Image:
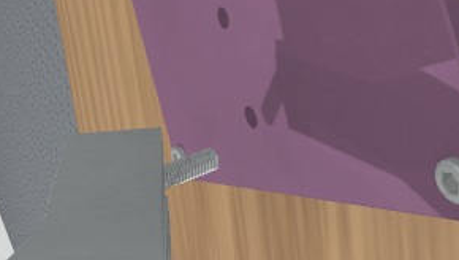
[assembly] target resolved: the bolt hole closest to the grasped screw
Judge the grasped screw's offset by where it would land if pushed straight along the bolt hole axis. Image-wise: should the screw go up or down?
Up
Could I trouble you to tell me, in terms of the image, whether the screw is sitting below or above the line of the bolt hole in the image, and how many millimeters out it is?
Below, 4.8 mm
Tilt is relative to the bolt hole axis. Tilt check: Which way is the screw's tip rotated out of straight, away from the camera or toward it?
The tip is rotated 13.2° away from the camera.
